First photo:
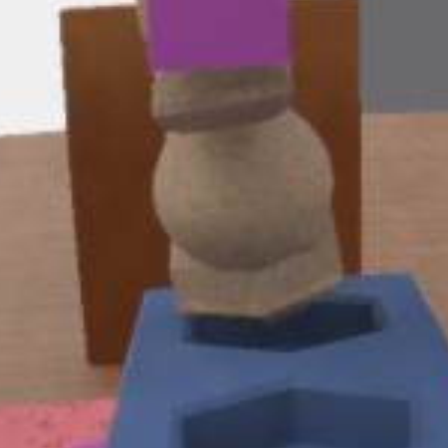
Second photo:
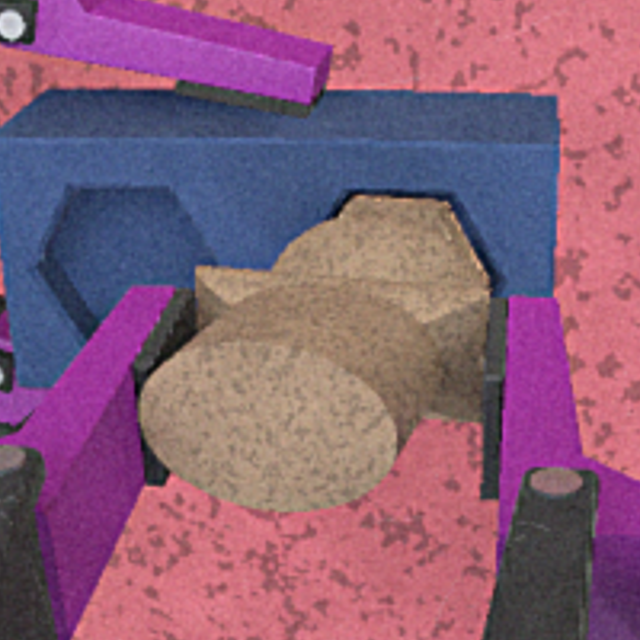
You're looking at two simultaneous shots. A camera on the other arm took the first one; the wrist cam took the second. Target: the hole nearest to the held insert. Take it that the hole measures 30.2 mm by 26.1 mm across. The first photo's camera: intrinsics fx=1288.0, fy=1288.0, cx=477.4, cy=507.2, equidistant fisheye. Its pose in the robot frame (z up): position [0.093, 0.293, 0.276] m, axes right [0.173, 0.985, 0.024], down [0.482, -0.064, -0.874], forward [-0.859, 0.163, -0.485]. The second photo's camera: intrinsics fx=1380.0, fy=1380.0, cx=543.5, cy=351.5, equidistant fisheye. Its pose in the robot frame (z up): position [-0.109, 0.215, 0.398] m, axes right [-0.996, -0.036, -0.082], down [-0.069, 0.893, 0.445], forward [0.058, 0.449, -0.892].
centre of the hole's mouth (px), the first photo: (284, 318)
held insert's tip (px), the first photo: (265, 309)
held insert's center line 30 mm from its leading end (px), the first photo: (229, 104)
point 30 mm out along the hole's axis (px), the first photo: (274, 103)
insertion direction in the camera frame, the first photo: [0.01, 0.91, 0.41]
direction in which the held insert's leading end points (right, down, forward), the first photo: [0.09, 0.82, 0.56]
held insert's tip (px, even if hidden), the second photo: (409, 265)
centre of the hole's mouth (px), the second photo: (399, 279)
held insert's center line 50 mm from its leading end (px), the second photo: (303, 383)
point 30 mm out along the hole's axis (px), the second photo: (377, 369)
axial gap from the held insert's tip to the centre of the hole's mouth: 1 mm
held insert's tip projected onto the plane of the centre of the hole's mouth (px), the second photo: (409, 263)
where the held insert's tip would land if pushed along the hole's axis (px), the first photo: (265, 317)
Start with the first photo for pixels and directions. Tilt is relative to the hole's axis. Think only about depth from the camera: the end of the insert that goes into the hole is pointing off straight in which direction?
Away from the camera
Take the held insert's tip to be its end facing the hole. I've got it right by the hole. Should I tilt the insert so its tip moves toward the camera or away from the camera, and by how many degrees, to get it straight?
Tip toward the camera, 9°
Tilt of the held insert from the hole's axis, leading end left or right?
right
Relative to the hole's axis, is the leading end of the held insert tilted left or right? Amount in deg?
right, 6°
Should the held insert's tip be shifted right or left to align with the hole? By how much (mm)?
right, 3 mm
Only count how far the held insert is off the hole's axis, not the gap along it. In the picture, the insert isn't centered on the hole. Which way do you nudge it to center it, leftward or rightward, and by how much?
Rightward, 3 mm
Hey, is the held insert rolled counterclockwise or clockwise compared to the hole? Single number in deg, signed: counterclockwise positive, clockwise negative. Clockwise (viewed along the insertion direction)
0
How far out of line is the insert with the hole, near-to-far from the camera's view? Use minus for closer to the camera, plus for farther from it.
+2 mm
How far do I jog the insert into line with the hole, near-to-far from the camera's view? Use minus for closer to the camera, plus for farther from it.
-2 mm
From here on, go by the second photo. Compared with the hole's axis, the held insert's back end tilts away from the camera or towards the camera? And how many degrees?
towards, 4°
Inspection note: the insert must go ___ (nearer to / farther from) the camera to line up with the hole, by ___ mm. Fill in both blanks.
Farther from, 3 mm
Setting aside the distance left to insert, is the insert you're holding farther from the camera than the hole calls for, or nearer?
Nearer
